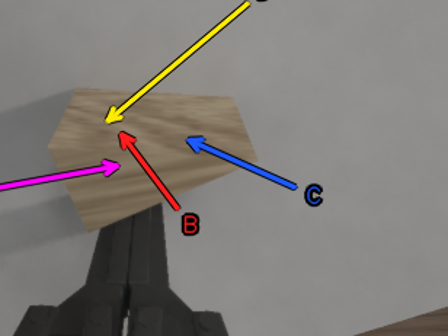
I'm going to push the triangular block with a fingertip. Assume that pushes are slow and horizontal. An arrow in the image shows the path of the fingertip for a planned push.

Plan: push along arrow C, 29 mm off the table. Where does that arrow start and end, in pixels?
From [294, 187] to [189, 140]

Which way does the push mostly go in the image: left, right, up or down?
left

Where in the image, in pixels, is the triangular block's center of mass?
[133, 145]

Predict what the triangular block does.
It slides, and turns counterclockwise by about 45° (seen from above).
